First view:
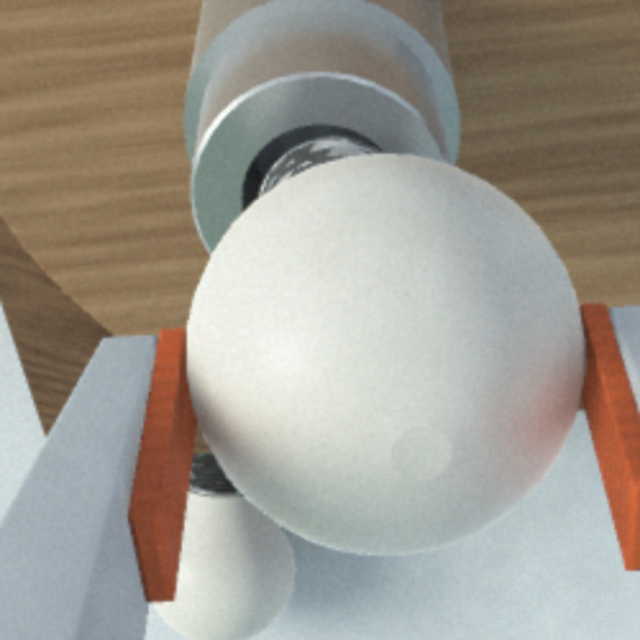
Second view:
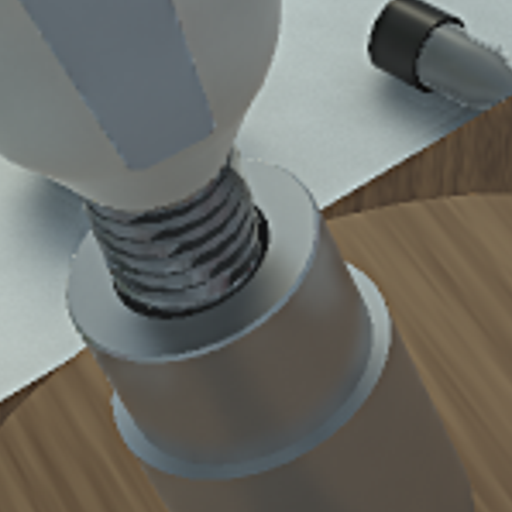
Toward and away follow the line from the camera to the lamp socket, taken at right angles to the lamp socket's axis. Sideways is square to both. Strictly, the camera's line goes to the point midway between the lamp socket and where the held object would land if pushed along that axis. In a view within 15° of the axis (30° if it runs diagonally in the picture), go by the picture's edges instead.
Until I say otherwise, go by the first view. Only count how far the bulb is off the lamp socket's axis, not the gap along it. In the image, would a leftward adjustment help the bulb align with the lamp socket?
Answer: Yes

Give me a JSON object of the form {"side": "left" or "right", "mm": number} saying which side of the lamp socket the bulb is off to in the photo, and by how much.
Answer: {"side": "right", "mm": 1.0}

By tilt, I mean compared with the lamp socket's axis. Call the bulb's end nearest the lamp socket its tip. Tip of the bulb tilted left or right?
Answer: Left

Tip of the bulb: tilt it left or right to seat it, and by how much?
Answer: Right by 7°

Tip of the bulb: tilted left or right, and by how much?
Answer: Left by 7°

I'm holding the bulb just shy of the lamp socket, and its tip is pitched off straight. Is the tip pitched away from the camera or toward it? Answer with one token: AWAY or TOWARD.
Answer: AWAY

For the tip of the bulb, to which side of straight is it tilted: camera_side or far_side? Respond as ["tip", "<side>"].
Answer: ["tip", "far_side"]

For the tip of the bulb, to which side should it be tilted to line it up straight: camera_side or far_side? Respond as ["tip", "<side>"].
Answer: ["tip", "camera_side"]
